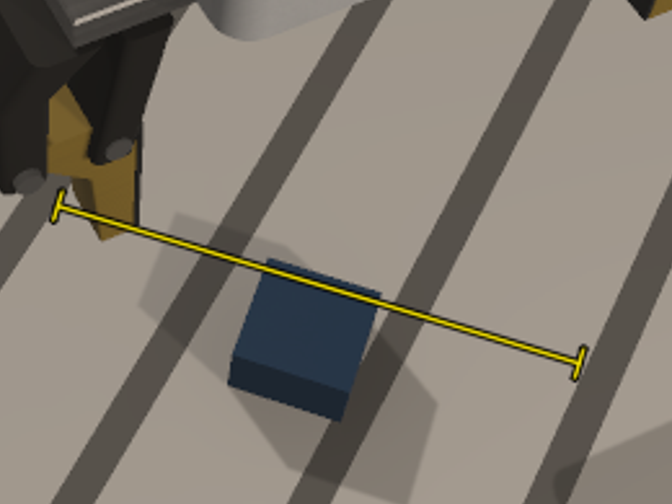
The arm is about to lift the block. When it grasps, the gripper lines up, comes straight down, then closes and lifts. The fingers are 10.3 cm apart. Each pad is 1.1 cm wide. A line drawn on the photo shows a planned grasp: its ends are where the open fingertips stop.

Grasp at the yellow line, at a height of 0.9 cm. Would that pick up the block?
Yes
